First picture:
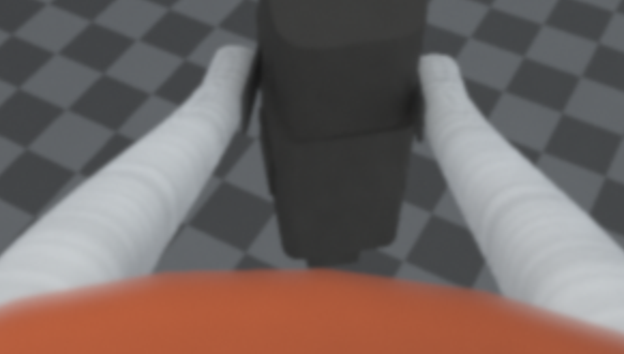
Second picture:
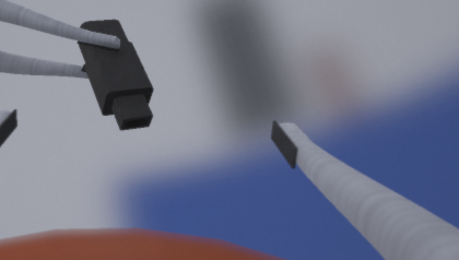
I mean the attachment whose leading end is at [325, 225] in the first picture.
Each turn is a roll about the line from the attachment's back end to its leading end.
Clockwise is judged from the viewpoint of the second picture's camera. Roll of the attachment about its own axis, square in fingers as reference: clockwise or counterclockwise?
clockwise
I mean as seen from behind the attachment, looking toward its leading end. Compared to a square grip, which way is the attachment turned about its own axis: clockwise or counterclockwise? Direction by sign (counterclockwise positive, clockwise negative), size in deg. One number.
13
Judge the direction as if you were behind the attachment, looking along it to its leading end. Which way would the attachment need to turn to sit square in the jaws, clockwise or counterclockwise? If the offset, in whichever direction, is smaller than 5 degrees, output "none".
clockwise
